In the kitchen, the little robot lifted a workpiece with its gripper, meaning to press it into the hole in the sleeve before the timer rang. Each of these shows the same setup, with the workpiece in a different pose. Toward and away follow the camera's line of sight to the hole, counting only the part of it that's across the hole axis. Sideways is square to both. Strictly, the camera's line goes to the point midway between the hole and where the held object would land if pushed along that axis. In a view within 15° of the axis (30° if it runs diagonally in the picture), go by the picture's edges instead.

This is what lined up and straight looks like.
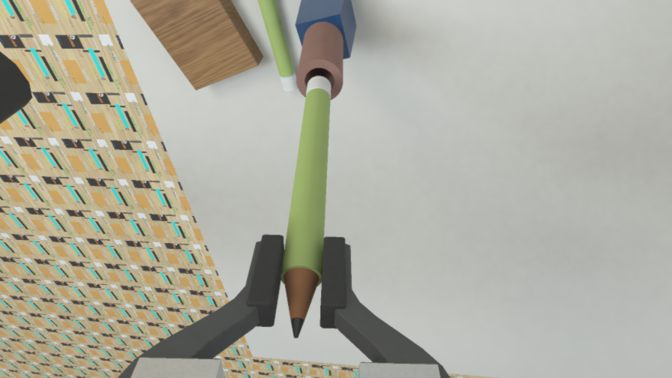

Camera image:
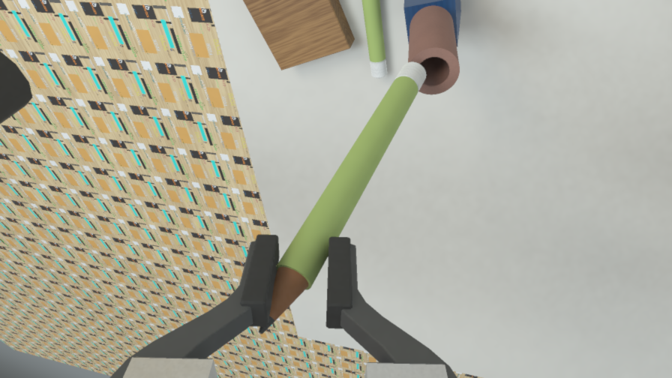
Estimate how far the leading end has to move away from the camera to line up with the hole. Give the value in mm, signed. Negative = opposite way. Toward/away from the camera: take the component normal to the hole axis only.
+1.9

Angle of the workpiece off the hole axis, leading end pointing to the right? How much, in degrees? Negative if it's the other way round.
+17
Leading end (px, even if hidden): (414, 72)
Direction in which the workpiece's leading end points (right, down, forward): [0.41, -0.68, 0.60]
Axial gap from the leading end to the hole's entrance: 2.9 mm

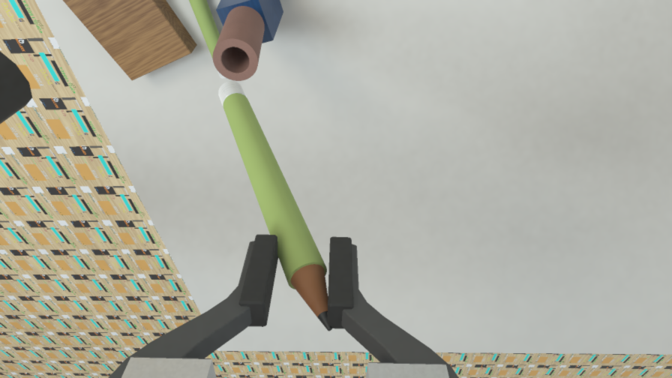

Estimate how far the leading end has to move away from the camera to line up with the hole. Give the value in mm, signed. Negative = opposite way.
-1.0

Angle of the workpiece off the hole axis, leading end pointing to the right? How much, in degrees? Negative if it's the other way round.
-17
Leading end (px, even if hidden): (230, 91)
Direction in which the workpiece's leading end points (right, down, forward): [-0.38, -0.62, 0.69]
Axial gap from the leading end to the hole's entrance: 31.0 mm

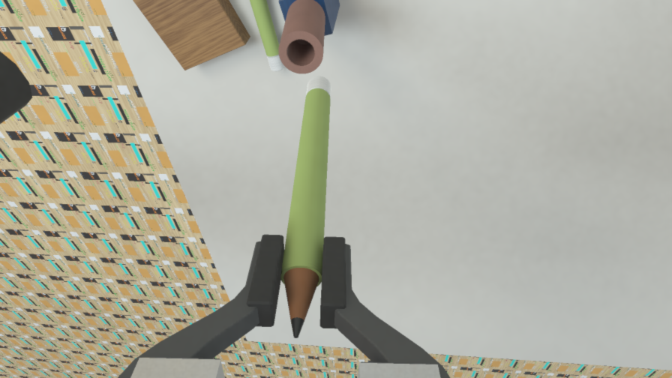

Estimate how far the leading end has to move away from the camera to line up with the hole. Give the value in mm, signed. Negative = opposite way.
-5.0

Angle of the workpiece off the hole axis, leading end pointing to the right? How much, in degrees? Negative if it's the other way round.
+1
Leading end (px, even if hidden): (319, 86)
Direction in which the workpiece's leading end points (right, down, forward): [0.00, -0.66, 0.75]
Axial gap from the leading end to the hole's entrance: 23.3 mm

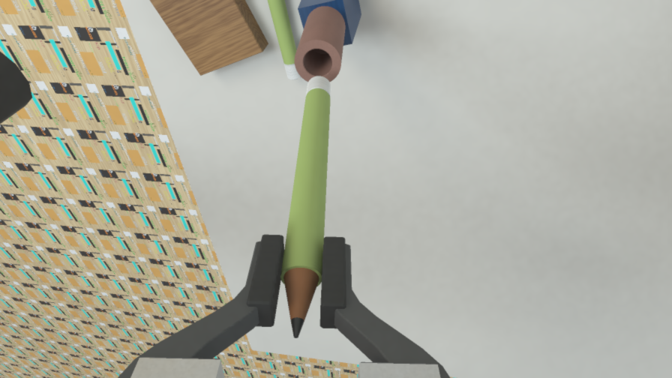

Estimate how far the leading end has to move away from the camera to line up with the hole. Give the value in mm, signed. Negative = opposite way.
-6.9

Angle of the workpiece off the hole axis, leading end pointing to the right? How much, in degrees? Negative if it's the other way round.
-3
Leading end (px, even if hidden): (319, 86)
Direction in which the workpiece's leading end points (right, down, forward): [0.00, -0.66, 0.75]
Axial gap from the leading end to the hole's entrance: 10.1 mm

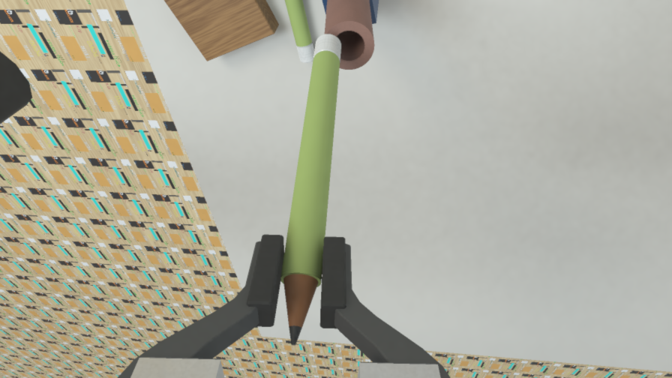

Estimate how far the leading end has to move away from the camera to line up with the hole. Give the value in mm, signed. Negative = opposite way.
+1.8

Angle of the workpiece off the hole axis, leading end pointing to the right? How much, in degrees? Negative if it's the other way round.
+2
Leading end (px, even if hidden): (328, 44)
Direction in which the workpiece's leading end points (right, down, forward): [0.05, -0.80, 0.59]
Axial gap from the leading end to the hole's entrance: 2.2 mm

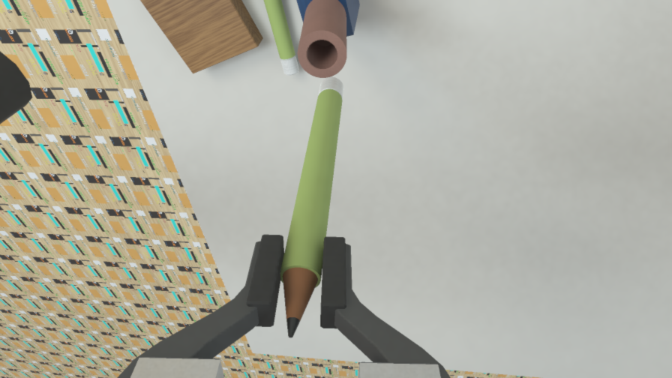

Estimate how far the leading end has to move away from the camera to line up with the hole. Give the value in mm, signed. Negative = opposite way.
-14.5

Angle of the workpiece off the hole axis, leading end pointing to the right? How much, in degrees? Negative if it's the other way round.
+3
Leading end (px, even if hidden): (332, 87)
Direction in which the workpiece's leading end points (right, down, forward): [0.06, -0.66, 0.75]
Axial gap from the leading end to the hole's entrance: 3.2 mm

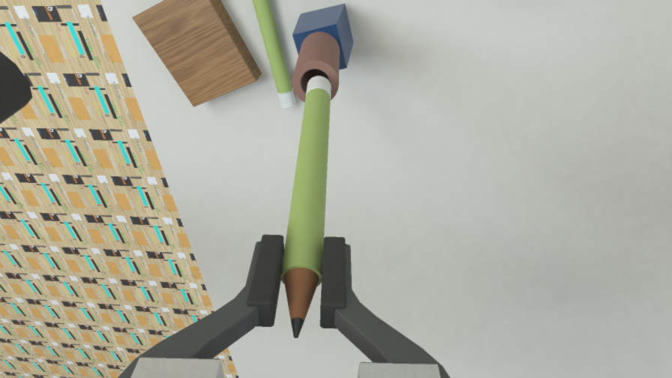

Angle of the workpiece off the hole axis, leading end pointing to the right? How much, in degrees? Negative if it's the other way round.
-1
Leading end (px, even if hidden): (319, 86)
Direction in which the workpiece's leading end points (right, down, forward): [0.00, -0.66, 0.75]
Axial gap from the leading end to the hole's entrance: 3.1 mm
